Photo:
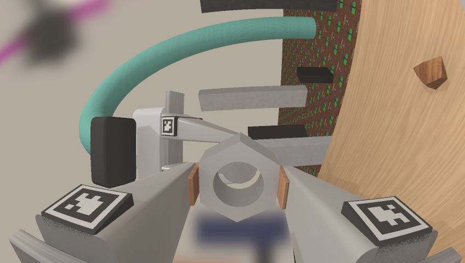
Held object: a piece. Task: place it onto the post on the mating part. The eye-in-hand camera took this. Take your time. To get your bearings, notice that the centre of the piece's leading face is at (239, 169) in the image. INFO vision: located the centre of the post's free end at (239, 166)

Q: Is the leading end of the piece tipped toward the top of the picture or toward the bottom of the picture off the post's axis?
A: Up
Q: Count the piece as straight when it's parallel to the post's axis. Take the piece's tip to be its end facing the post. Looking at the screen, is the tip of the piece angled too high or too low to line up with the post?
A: Too high
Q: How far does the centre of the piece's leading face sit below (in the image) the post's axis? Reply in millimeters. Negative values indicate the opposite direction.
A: -0.2
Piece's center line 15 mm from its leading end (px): (238, 180)
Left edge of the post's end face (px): (221, 166)
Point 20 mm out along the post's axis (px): (239, 173)
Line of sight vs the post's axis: 10°
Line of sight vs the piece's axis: 22°
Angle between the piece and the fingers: 0°
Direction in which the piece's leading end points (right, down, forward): [0.04, -0.21, 0.98]
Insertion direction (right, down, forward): [0.03, -0.02, 1.00]
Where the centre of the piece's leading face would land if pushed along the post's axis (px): (239, 166)
